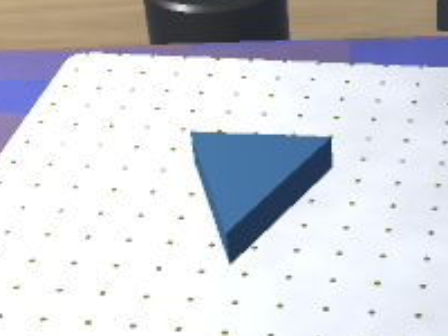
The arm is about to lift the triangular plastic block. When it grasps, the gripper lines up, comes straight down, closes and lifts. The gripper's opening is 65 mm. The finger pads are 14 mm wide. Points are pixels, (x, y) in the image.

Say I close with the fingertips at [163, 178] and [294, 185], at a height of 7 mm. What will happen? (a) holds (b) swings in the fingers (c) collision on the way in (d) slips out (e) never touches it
c
